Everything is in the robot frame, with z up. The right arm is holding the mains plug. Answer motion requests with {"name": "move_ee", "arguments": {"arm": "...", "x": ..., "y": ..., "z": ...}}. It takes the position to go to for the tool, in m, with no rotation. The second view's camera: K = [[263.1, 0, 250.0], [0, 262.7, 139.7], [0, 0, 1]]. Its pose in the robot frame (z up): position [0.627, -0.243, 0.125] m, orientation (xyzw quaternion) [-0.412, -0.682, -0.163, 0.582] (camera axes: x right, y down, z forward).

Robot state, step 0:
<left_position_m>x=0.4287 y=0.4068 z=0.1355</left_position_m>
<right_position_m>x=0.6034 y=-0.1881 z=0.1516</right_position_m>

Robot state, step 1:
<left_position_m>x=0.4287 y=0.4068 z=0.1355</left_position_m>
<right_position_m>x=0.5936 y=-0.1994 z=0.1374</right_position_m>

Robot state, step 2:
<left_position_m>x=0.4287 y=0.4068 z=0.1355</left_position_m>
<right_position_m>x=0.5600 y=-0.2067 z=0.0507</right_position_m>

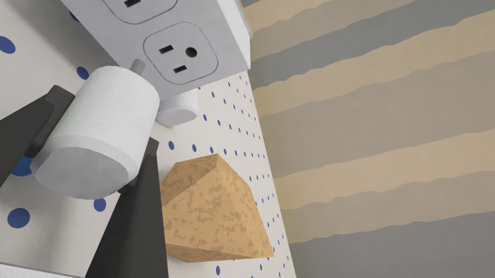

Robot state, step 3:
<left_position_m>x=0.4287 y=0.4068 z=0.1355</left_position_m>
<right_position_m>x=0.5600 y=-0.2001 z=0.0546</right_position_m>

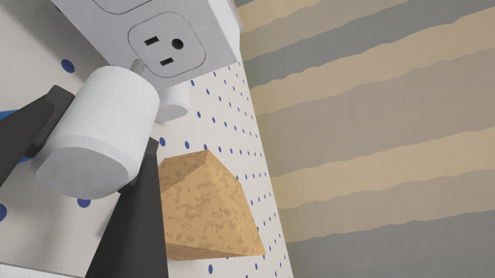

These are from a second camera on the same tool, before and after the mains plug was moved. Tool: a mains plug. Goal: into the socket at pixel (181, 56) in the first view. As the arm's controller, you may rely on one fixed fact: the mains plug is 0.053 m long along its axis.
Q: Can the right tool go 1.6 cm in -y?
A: {"name": "move_ee", "arguments": {"arm": "right", "x": 0.5600, "y": -0.2161, "z": 0.0546}}
